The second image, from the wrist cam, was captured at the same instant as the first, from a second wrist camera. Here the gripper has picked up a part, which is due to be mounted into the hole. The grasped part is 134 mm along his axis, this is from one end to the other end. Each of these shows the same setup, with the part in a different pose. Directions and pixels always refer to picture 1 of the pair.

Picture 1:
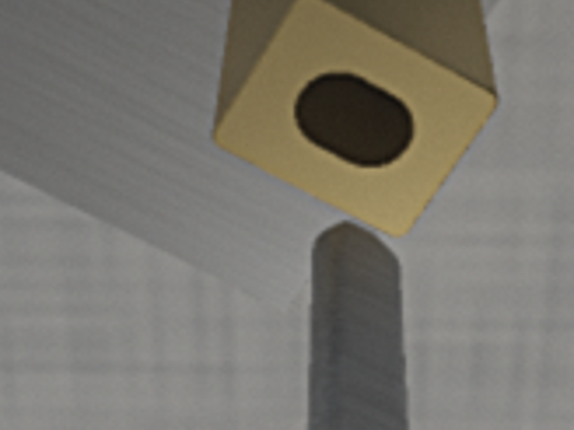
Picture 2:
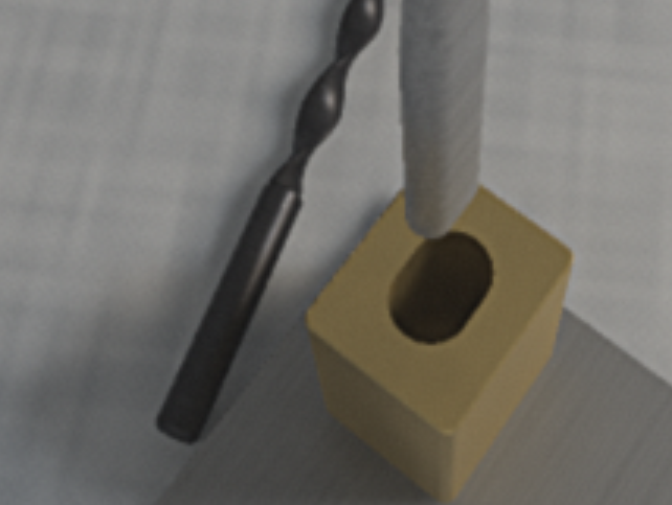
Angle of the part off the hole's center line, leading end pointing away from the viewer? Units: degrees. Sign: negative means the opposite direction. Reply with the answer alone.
0
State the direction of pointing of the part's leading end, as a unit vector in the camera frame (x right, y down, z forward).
[0.00, -0.52, 0.85]
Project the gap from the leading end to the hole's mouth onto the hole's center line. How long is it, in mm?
29.1 mm

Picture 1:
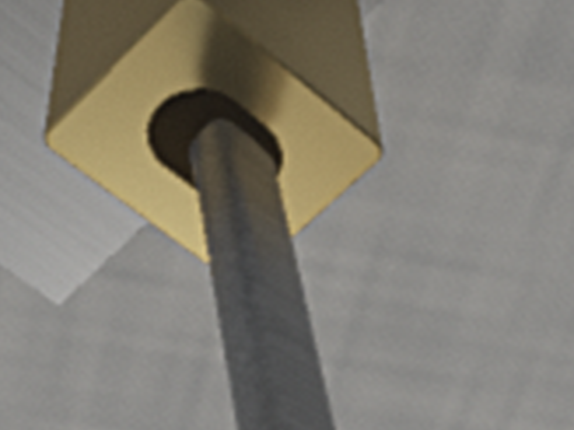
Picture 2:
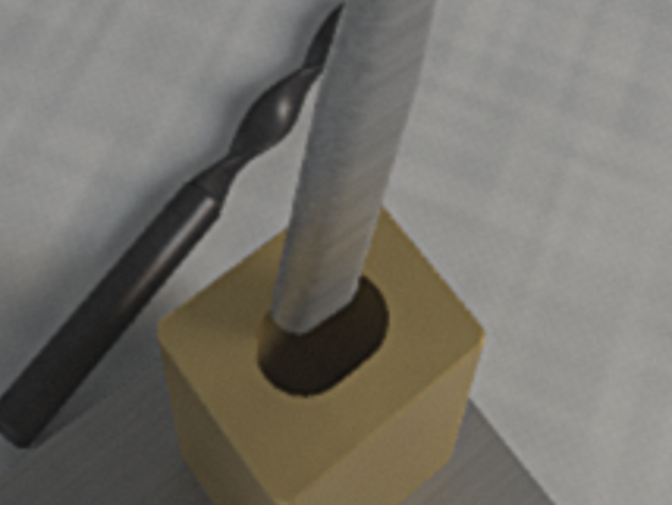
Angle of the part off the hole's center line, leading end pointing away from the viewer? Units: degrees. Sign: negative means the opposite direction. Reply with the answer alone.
-5
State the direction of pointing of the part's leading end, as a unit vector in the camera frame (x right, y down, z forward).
[-0.16, -0.64, 0.75]
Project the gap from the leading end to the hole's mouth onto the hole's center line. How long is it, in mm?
1.4 mm

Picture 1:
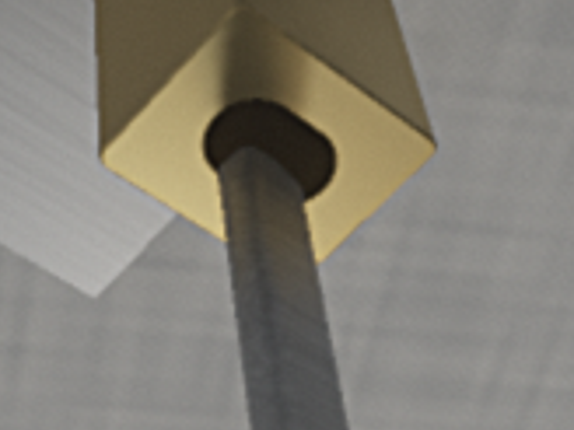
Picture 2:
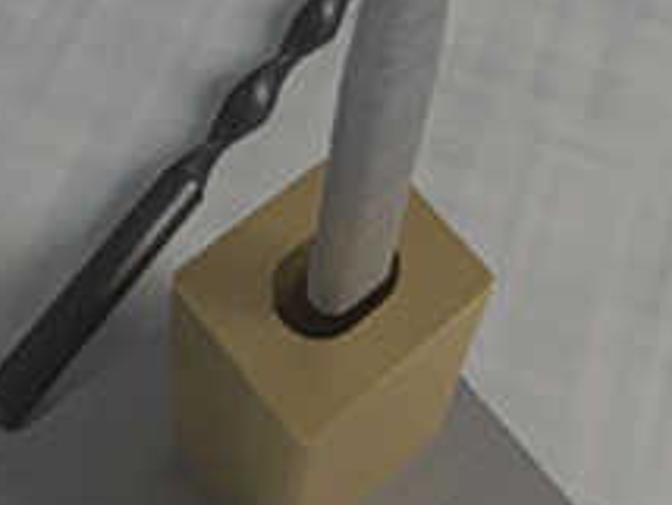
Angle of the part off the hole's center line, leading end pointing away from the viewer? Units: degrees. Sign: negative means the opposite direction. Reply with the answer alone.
0
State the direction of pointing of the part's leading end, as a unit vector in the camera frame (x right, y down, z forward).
[-0.13, -0.61, 0.78]
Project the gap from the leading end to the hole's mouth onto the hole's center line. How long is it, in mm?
0.2 mm

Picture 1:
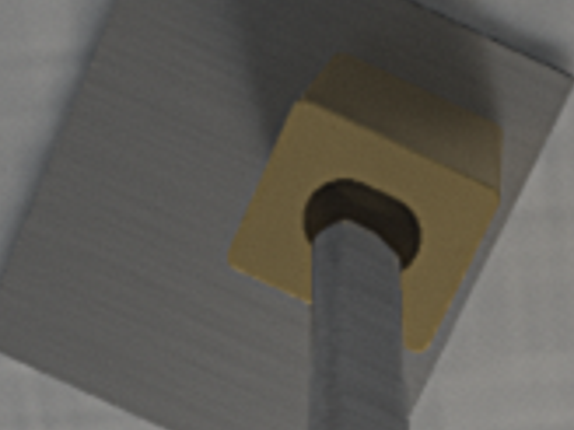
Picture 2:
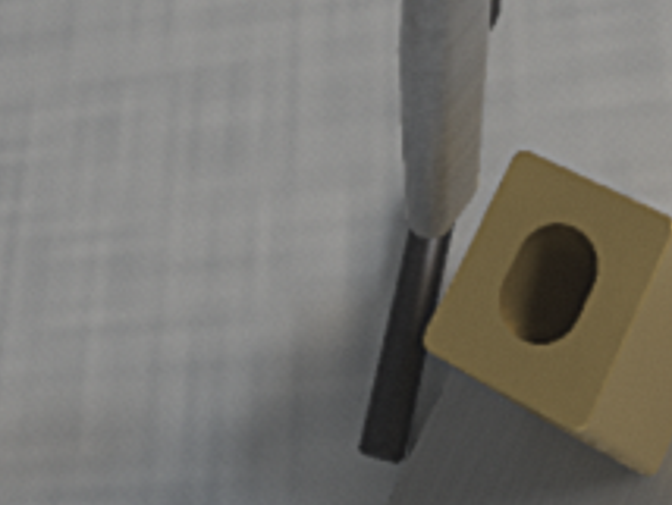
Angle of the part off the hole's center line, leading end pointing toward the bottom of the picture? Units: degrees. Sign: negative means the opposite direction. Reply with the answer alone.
-17
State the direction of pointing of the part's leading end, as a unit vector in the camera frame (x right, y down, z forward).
[0.00, -0.52, 0.85]
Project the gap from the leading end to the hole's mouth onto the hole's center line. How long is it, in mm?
28.9 mm

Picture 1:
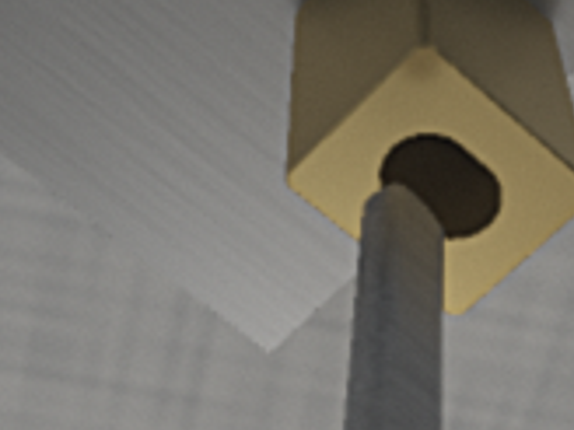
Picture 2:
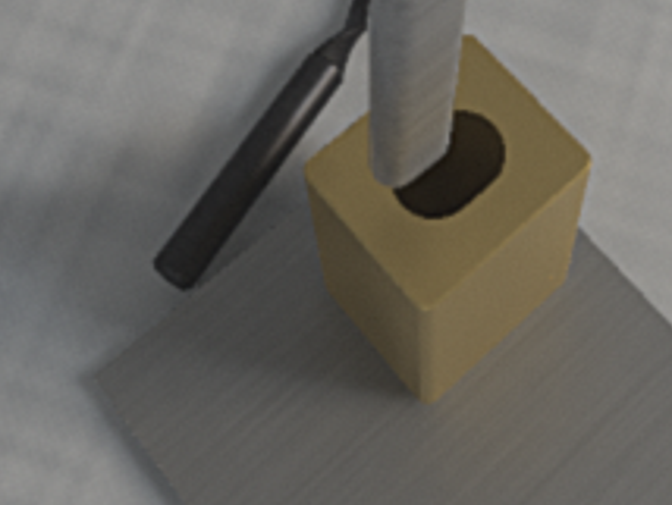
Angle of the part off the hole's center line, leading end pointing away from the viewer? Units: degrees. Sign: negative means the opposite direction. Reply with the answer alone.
-2
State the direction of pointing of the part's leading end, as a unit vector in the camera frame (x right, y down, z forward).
[0.05, -0.56, 0.83]
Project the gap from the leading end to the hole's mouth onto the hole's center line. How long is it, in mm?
11.7 mm

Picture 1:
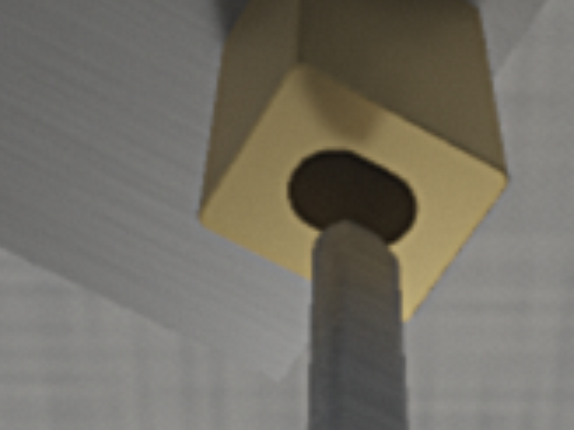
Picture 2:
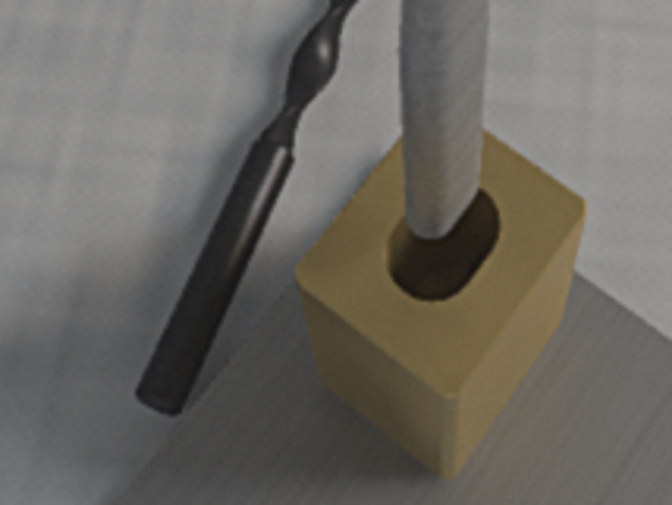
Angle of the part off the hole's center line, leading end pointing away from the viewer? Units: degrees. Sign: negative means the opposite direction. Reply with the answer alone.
0
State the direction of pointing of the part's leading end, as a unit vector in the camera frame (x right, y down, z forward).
[0.00, -0.52, 0.85]
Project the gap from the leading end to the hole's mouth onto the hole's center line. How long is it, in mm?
9.2 mm
